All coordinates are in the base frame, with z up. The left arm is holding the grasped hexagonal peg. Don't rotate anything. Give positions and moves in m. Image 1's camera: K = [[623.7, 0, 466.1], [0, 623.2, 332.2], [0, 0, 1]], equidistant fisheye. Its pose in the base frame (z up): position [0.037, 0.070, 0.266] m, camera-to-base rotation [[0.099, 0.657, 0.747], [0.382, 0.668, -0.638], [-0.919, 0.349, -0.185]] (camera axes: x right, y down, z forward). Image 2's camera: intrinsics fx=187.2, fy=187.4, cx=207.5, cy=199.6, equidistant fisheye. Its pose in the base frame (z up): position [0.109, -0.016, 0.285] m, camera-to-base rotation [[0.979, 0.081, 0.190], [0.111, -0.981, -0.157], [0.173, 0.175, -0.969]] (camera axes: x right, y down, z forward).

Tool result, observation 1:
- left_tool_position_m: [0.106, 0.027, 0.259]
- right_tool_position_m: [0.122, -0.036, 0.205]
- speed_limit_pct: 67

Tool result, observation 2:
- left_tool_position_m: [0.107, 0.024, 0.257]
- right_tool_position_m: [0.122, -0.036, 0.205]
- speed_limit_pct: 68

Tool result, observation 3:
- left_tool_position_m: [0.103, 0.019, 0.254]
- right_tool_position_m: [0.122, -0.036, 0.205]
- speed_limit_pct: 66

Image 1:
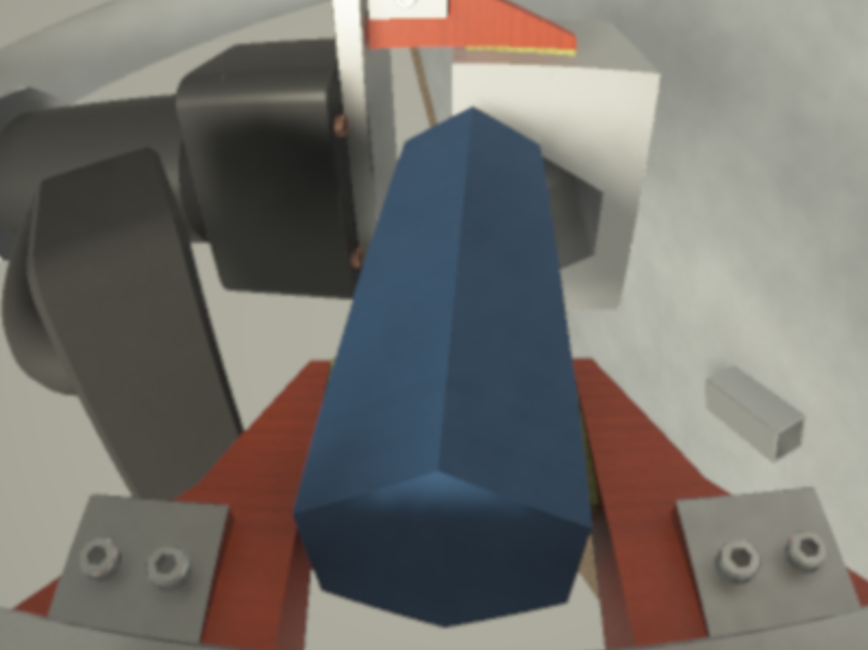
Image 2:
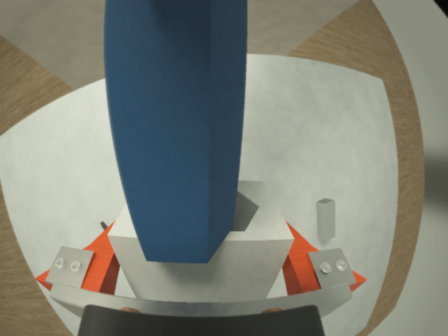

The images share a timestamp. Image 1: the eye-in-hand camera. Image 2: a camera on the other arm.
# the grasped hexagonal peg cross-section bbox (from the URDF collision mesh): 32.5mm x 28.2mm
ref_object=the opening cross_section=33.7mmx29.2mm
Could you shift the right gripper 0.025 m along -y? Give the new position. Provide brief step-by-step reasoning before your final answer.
Now at [0.122, -0.036, 0.205]
Move by [0.000, -0.025, 0.000]
x: 0.122 + 0.000 = 0.122
y: -0.036 - 0.025 = -0.061
z: 0.205 + 0.000 = 0.205
Answer: [0.122, -0.061, 0.205]

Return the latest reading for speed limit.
66%

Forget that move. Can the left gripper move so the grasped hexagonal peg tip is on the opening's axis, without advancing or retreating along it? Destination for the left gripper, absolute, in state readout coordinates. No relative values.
[0.116, 0.026, 0.242]
